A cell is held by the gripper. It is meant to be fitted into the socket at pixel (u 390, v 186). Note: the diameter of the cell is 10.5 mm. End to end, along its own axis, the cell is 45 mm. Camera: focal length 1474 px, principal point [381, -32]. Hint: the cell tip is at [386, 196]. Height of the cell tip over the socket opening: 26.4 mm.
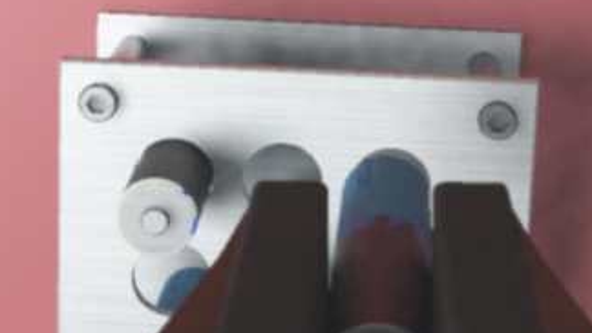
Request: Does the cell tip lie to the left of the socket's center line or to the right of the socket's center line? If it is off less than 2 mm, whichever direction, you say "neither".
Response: neither
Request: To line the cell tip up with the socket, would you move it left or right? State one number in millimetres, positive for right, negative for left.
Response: 1
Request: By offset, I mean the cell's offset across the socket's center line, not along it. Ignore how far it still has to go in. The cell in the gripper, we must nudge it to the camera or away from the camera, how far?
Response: Away from the camera, 8 mm.
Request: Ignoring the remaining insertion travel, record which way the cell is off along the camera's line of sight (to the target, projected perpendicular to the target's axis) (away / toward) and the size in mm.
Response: Toward, 8 mm
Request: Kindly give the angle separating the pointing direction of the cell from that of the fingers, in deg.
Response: 2.1°
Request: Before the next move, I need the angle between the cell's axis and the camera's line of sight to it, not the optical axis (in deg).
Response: 21.5°
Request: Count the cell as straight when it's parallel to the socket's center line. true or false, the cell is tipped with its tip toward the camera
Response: true
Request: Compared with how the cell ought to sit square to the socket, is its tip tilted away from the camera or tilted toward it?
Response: Toward it
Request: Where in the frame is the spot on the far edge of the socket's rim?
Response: [390, 225]
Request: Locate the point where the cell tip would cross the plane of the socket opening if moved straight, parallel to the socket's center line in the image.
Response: [385, 129]
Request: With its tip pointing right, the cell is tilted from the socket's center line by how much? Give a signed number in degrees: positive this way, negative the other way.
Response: 1.2
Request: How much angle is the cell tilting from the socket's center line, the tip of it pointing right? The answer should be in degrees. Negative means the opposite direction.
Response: 1.2
